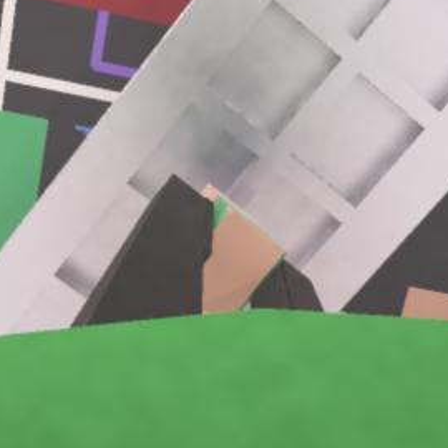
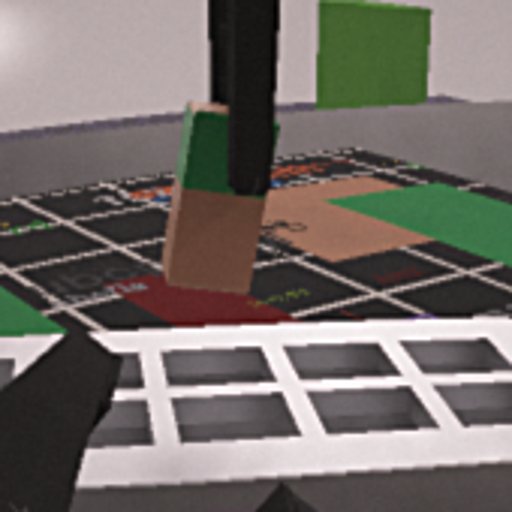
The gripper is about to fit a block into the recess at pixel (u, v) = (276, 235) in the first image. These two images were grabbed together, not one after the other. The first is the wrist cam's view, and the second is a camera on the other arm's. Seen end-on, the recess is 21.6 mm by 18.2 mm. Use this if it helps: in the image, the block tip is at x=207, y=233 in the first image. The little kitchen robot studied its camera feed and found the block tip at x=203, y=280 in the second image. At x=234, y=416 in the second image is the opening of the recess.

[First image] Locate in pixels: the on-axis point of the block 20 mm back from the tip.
x=218, y=254
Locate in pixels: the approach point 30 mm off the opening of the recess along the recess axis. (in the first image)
x=287, y=284
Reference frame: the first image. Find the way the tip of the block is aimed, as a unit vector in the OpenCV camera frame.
[-0.11, -0.16, 0.98]
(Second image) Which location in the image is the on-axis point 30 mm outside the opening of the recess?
x=237, y=257
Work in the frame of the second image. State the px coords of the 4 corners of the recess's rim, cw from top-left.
x=169, y=397, x=282, y=391, x=303, y=436, x=180, y=443
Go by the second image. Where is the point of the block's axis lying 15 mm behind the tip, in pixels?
x=216, y=202
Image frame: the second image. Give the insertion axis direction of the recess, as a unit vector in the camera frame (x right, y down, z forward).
[0.00, 0.88, 0.47]
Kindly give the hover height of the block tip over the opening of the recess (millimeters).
21
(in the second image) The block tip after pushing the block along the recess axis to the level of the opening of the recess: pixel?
x=203, y=382
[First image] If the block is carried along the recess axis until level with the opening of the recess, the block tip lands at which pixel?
x=209, y=205
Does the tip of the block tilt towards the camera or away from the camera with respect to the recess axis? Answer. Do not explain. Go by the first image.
away
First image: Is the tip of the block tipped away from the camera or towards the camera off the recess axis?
away
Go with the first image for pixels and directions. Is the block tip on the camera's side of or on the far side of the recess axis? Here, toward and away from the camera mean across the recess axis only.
camera's side
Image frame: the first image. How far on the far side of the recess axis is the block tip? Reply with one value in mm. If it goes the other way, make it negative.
-8
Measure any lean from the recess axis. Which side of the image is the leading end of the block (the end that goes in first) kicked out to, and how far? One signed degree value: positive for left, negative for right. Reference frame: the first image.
6°
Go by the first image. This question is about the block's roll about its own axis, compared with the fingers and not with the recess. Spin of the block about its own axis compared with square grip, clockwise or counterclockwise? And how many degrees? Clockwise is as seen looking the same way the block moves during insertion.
0 degrees
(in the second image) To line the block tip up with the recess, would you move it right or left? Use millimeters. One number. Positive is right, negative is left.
6
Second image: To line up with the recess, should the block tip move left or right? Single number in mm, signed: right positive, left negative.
6
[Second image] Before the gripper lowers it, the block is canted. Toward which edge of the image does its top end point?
Right
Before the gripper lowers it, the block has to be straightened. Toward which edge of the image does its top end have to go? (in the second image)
Left
